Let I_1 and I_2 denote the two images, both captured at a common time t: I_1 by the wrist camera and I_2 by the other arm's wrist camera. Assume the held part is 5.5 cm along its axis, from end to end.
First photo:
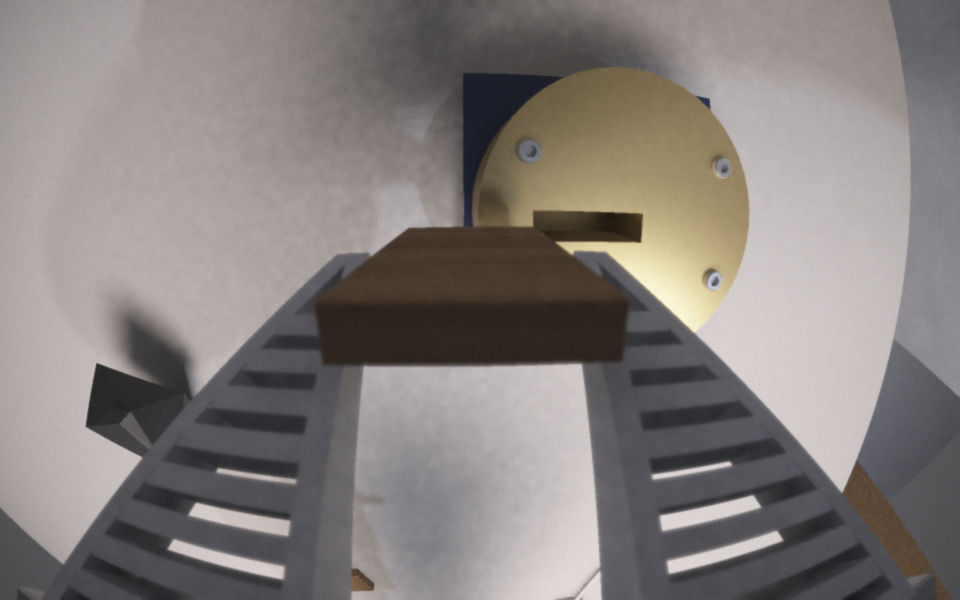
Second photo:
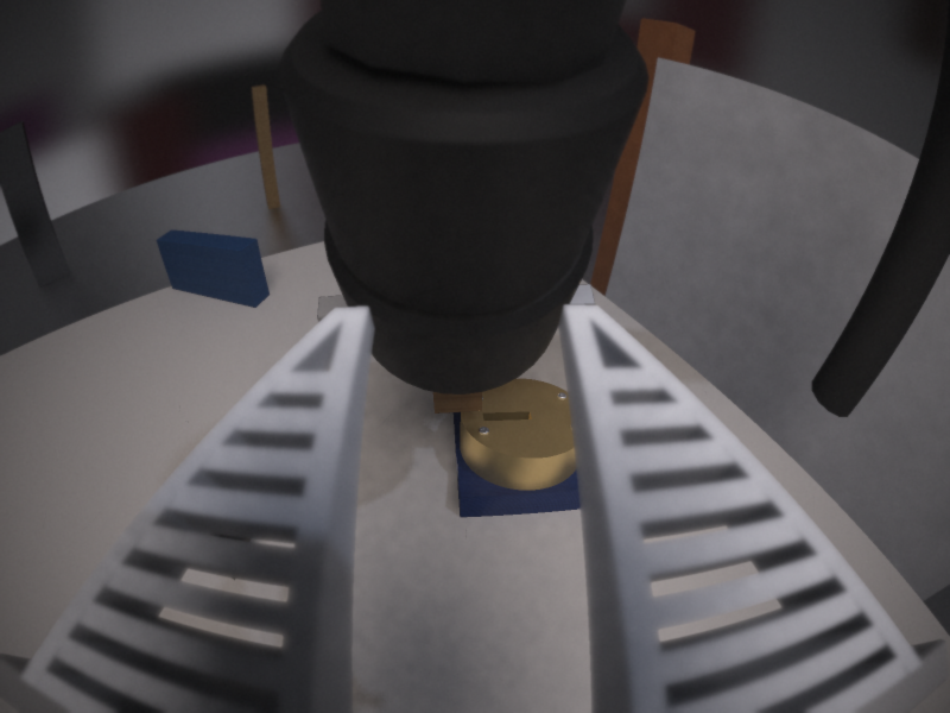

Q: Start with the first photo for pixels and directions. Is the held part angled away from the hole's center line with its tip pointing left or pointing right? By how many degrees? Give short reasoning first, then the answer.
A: Tip at (471, 239)
50 mm back along its center line: (472, 315)
If it were straight, that would be at (499, 315)
The difference has a component of 27.1 px left
At about 10.78 px/mm, that's 27.1 / 10.78 = 2.5 mm
Its back end leans asin(2.5 / 50) = 3° that way, so its tip points right
=> 3° right
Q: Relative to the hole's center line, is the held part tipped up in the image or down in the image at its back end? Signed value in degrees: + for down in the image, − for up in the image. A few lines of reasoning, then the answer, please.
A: Tip at (471, 239)
50 mm back along its center line: (472, 315)
If it were straight, that would be at (499, 315)
The difference has a component of 0.7 px up in the image
At about 10.26 px/mm, that's 0.7 / 10.26 = 0.1 mm
Its back end leans asin(0.1 / 50) = 0° that way
=> 0
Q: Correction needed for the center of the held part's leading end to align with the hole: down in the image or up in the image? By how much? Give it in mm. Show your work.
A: Tip at (471, 239), hole at (590, 226)
Gap along the axis ≈ 7.4 mm
Pushed straight in, it lands at (469, 235)
Its miss has a component of 9.3 px down in the image
Scale that way ≈ 4.3 px/mm
Offset = 9.3 / 4.3 = 2.2 mm
=> 2.2 mm up
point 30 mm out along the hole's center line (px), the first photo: (646, 247)
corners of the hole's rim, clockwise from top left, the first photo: (533, 210), (643, 213), (641, 242), (532, 241)
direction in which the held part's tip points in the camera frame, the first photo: [-0.02, -0.28, 0.96]
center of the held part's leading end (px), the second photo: (458, 409)
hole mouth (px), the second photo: (507, 416)
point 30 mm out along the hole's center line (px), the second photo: (511, 371)
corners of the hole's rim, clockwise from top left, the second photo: (482, 412), (529, 411), (532, 419), (483, 420)
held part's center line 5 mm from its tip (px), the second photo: (457, 401)
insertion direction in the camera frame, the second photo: [-0.04, 0.86, 0.50]
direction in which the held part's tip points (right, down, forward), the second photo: [0.01, 0.86, 0.50]
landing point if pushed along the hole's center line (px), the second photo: (458, 419)
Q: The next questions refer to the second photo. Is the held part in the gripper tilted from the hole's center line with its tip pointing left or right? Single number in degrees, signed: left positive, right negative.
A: -3
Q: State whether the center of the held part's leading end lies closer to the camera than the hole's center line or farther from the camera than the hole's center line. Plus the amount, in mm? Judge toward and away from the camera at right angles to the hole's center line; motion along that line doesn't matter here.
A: 6.1 mm closer
